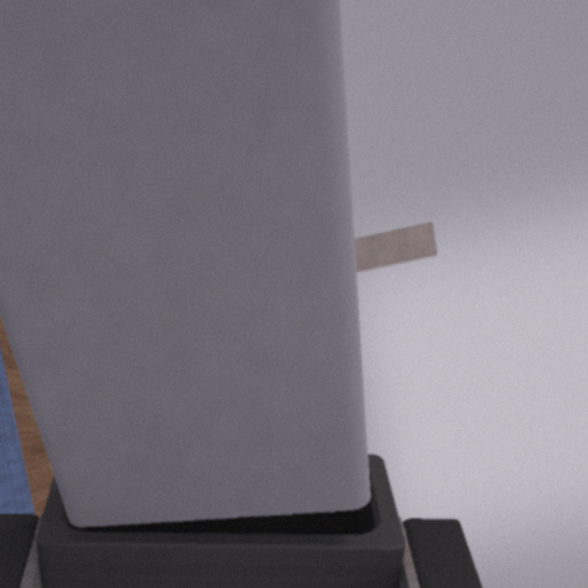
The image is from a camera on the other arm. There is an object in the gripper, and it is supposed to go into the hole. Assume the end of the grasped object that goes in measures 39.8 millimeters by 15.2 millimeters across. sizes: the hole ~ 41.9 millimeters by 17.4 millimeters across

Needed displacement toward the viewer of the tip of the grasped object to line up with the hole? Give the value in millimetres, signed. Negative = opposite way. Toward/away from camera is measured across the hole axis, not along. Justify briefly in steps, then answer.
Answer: Leading end at x=220, y=486, hole at x=221, y=494
Gap along the axis ≈ 3.6 mm
Pushed straight in, it lands at x=219, y=508
Its miss has a component of 13.5 px toward the viewer
Scale that way ≈ 4.0 px/mm
Offset = 13.5 / 4.0 = 3.4 mm
Answer: -3.4

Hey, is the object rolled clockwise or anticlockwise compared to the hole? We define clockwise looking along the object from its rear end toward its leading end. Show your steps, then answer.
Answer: Across its leading end, its midline runs from x=84, y=495 to x=361, y=476
Matched to the hole, that would run from x=83, y=501 to x=360, y=469
So it's rolled about 4° clockwise
Answer: clockwise

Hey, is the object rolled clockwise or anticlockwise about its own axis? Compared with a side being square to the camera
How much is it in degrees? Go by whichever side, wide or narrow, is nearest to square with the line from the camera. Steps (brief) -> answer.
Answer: Across its leading end, its midline runs from x=84, y=495 to x=361, y=476
Square to the camera, that would run from x=82, y=512 to x=357, y=459
So it's rolled about 11° clockwise
Answer: clockwise, 11°

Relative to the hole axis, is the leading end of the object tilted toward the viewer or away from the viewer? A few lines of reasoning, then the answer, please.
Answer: If it were straight, the object would be seen about 57° from end-on
It's seen about 51° from end-on
Its rear end leans 57 - 51 = 6° toward the viewer, so its leading end points away from the viewer
Answer: away

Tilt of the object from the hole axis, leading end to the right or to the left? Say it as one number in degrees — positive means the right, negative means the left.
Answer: 9

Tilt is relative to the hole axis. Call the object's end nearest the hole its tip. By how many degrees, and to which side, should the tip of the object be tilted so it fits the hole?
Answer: 9° to the left
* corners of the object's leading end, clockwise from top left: x=93, y=465, x=359, y=445, x=363, y=509, x=75, y=527
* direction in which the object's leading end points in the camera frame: [0.15, 0.75, 0.64]
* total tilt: 11°
